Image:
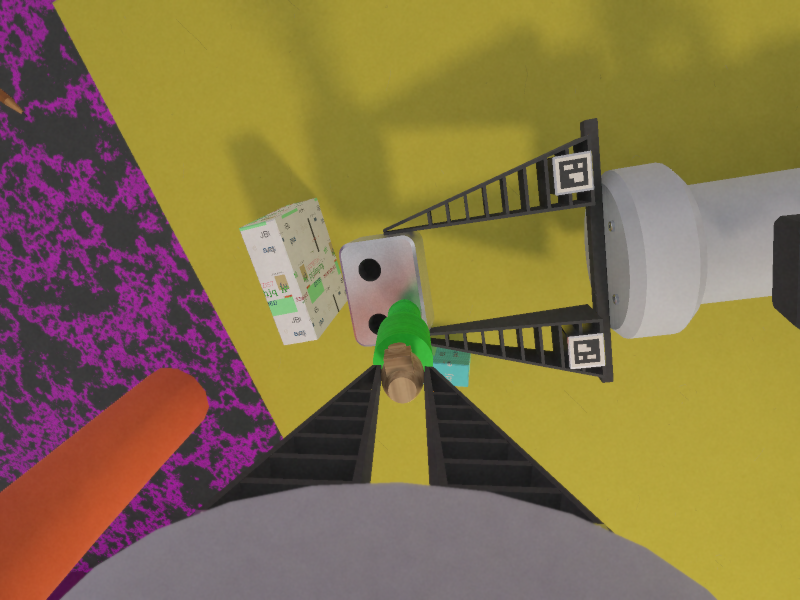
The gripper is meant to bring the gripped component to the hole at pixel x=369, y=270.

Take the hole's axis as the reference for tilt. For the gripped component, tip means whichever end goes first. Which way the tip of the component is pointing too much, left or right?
It points too much to the left.
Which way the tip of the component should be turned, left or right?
It should be turned to the right.
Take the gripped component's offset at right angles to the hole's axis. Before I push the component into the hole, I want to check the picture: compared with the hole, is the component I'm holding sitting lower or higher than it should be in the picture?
lower
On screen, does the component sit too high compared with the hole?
No
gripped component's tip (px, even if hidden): (404, 310)
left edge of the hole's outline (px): (358, 269)
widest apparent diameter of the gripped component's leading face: 22 px
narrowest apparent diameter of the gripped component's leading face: 21 px
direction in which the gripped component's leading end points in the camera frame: [0.03, -0.27, 0.96]
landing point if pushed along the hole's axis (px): (404, 309)
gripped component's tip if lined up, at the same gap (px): (369, 270)
